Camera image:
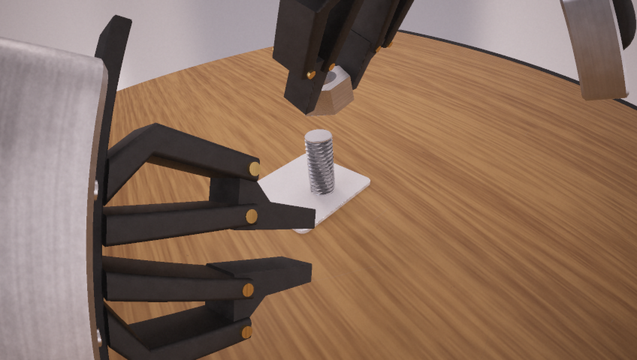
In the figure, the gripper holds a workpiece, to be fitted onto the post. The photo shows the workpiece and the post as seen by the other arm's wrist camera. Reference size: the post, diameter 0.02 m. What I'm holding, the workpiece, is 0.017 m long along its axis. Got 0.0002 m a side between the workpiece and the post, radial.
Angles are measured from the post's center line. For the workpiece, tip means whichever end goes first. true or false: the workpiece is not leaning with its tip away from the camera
false
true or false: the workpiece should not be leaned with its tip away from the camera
true
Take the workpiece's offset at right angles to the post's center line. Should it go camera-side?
No.
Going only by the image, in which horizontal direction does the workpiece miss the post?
Rightward
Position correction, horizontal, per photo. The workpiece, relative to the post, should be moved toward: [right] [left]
Left
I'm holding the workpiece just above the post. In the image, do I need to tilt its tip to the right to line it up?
No
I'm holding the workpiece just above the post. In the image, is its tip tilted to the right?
Yes
